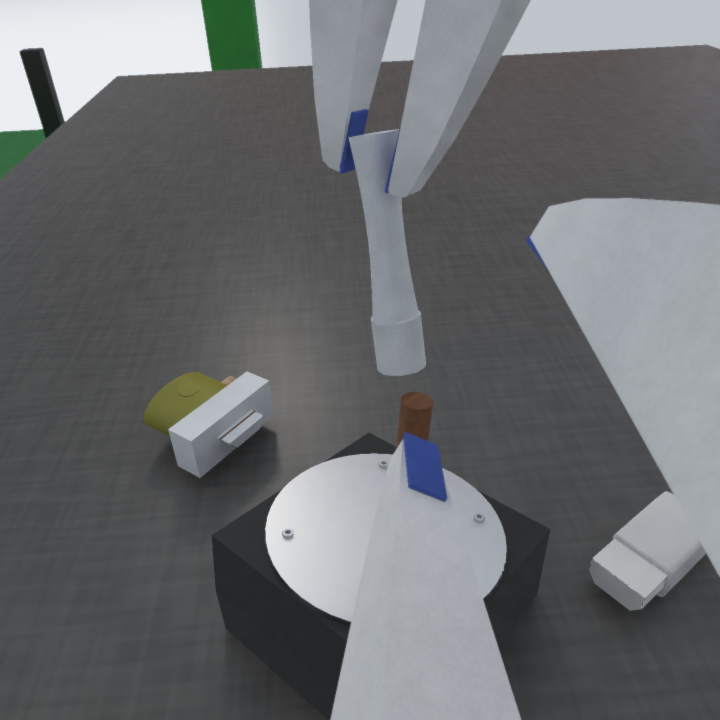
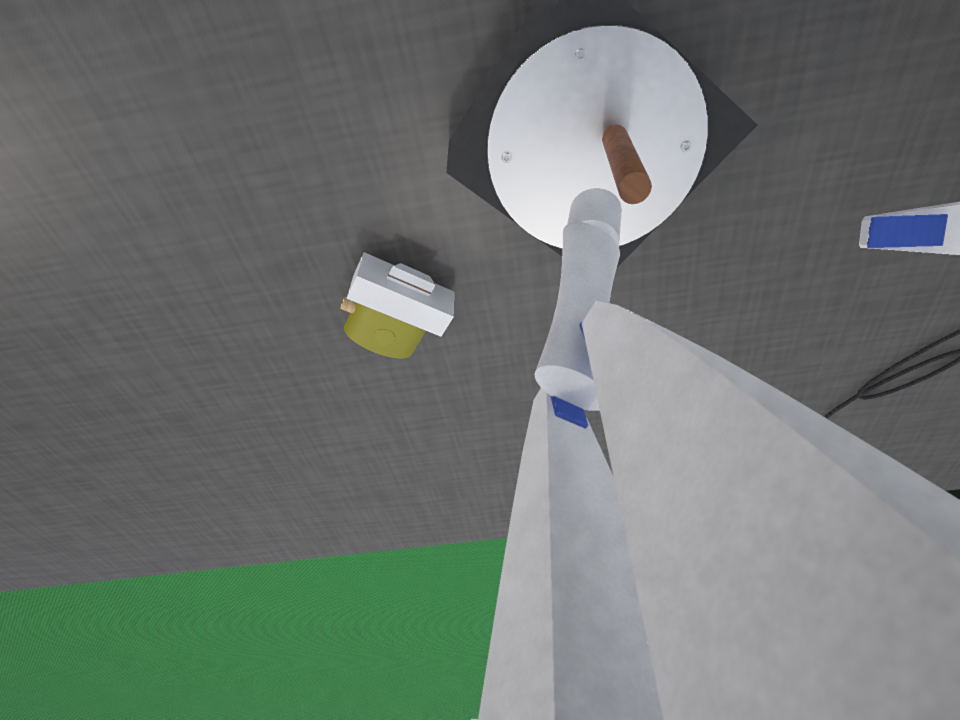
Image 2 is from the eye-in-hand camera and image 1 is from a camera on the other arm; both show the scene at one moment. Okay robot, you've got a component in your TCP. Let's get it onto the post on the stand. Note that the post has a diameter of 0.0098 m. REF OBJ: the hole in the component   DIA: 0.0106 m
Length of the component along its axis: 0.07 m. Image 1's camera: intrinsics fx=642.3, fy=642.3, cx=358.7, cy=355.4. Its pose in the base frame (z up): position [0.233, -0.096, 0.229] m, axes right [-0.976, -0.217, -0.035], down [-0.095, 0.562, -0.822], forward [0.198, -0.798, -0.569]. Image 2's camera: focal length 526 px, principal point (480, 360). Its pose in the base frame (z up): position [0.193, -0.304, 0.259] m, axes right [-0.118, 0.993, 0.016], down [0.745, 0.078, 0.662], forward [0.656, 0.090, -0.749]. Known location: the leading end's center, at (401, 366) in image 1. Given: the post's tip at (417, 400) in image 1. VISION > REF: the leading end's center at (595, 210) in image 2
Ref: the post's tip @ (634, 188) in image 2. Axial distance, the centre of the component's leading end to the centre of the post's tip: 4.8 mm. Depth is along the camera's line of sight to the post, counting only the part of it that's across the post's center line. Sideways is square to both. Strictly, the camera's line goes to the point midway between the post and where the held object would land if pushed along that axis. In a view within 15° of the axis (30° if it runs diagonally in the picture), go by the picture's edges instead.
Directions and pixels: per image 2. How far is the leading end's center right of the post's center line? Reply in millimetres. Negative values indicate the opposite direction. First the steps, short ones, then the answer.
Leading end at (595, 210), post at (634, 188)
Gap along the axis ≈ 4.8 mm
Pushed straight on, it lands at (594, 205)
Its miss has a component of 43.6 px left
Scale that way ≈ 3.45 px/mm
Offset = 43.6 / 3.45 = 12.6 mm
=> -12.6
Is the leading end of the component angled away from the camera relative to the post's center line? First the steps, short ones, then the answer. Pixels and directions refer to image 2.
Leading end at (595, 210)
50 mm back along its center line: (580, 324)
If it were straight, that would be at (612, 292)
The difference has a component of 24.7 px away from the camera
At about 3.66 px/mm, that's 24.7 / 3.66 = 6.7 mm
Its back end leans asin(6.7 / 50) = 8° that way, so its leading end points towards the camera
=> No
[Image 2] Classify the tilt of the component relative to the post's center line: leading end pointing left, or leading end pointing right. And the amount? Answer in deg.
Right, 11°
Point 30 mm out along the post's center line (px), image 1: (427, 310)
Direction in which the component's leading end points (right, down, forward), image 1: [0.13, 0.93, 0.35]
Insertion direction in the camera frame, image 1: [-0.06, 0.88, 0.48]
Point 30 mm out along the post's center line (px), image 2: (650, 227)
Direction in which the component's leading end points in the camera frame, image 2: [0.21, -0.73, 0.65]
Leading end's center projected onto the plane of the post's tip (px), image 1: (400, 379)
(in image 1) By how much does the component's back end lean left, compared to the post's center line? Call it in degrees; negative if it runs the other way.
12
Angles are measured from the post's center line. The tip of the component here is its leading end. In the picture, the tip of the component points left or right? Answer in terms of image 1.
right
